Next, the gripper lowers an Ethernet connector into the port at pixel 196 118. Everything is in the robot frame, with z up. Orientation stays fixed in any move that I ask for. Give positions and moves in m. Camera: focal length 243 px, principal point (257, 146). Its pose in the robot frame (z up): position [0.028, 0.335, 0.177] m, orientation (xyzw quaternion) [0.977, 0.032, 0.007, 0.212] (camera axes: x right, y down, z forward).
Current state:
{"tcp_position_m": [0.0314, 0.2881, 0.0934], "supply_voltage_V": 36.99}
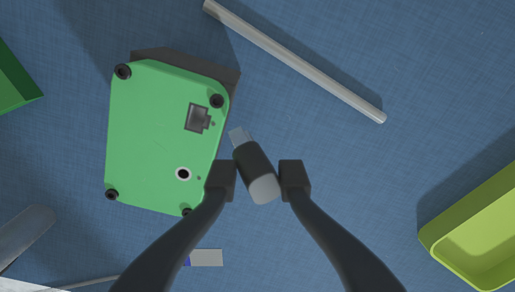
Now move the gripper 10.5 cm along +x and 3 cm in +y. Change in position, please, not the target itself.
[0.1050, 0.0300, 0.0000]

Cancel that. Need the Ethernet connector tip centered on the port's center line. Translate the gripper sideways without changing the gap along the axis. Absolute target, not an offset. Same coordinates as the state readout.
[0.0109, 0.2948, 0.0934]
